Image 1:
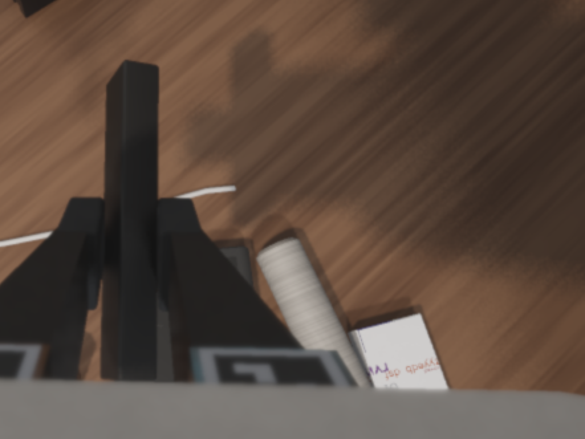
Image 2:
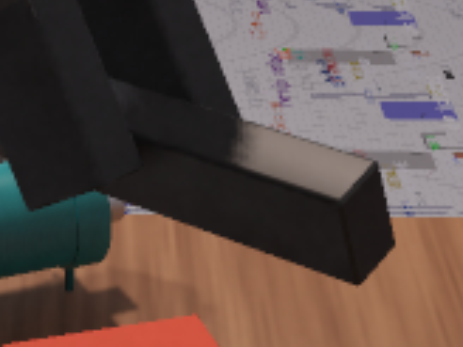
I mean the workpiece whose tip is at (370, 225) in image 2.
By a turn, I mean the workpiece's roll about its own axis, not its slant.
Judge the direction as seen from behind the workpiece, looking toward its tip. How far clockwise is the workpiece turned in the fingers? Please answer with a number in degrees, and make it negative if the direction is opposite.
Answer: 20
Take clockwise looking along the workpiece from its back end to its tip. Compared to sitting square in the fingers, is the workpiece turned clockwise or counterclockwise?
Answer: Clockwise
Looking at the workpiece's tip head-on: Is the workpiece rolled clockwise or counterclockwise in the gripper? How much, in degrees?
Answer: Counterclockwise, 20 deg
